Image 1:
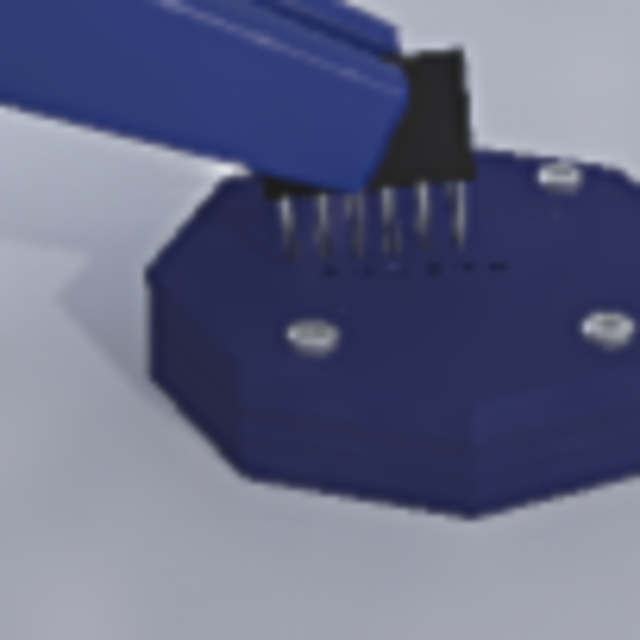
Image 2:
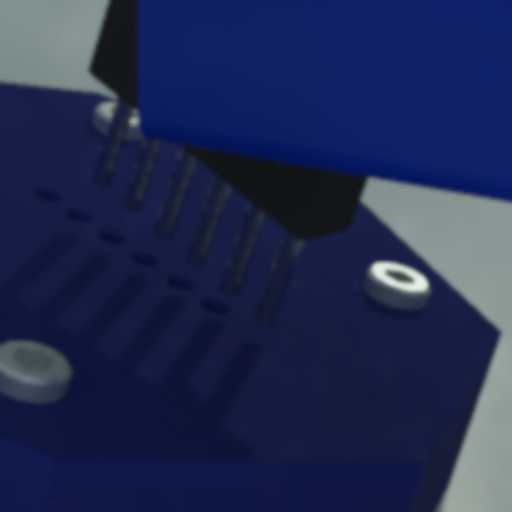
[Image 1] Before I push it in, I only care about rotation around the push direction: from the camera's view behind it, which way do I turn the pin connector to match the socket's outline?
Counterclockwise
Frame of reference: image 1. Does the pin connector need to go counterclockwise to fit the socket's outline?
Yes
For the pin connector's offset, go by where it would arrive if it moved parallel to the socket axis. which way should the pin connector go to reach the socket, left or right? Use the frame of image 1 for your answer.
right
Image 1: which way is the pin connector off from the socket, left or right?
left
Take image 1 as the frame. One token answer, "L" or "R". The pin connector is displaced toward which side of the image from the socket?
L
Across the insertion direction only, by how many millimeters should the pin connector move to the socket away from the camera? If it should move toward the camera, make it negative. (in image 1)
+0.7 mm
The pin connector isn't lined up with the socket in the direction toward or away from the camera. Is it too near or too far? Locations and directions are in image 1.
Too near
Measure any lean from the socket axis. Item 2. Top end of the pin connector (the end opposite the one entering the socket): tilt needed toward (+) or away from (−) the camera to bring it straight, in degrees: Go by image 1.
3°
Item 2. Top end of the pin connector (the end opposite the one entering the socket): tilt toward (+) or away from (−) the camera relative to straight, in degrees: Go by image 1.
-3°
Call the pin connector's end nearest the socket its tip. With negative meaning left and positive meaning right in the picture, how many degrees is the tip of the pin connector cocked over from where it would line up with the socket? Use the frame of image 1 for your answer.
6°
